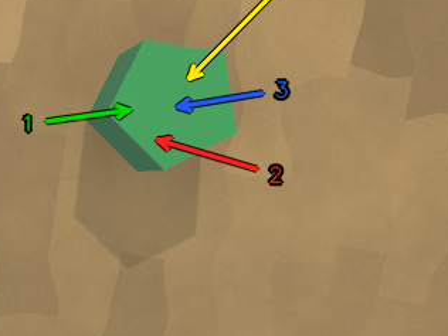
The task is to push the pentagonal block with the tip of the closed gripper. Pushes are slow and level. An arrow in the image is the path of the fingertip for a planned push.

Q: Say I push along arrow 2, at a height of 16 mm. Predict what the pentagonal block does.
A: It slides, and turns clockwise by about 30° (seen from above).

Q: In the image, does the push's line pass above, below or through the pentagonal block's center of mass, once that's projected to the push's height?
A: Below it

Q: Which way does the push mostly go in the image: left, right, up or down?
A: left

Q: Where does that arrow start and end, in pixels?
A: From (256, 168) to (158, 140)
